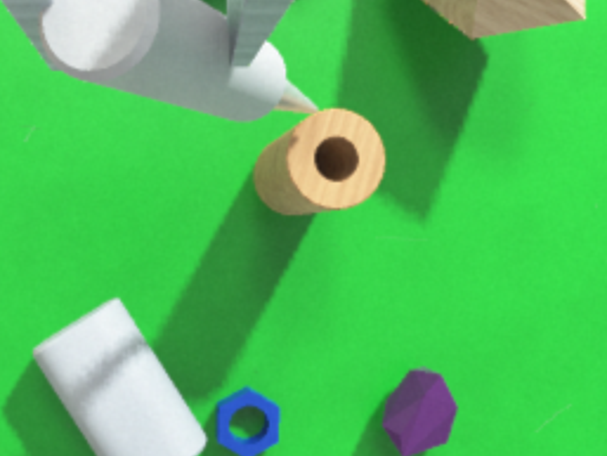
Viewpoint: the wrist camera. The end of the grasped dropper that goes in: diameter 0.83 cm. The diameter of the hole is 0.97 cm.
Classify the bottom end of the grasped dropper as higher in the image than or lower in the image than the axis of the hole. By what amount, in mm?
Higher, 9.6 mm
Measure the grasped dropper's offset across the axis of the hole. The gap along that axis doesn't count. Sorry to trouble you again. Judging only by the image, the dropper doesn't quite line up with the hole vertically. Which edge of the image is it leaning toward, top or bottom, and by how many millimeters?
Top, 9.6 mm
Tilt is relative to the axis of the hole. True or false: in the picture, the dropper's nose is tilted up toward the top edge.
True
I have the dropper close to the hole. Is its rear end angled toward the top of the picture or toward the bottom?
Bottom
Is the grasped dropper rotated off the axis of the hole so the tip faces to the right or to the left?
Right
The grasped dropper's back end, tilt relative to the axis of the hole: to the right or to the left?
Left
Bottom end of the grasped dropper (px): (314, 109)
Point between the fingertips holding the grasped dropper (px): (149, 28)
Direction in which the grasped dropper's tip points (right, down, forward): [0.35, 0.00, 0.94]
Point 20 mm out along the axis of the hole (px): (357, 150)
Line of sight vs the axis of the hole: 12.4 degrees
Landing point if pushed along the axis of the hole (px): (309, 113)
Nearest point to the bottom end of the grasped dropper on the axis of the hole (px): (342, 156)
